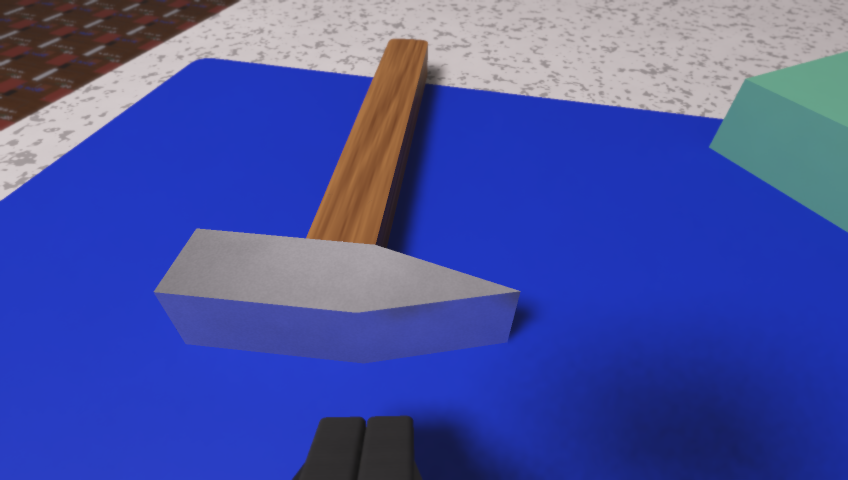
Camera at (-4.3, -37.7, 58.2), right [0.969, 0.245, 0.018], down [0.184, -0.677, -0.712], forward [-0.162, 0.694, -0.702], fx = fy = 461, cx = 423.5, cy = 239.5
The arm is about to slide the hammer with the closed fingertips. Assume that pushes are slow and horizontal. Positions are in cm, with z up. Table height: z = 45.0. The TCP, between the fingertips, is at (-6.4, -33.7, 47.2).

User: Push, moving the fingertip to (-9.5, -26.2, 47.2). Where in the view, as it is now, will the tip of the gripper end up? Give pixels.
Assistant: (355, 214)

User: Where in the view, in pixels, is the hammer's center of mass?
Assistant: (327, 273)

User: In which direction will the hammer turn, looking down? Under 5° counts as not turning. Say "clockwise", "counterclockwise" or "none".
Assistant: counterclockwise

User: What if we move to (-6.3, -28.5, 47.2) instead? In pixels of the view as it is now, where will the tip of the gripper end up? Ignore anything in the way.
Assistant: (427, 279)

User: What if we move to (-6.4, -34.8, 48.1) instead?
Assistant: (347, 478)

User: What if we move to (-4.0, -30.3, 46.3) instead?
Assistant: (486, 362)

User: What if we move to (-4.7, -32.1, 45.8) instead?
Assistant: (450, 424)
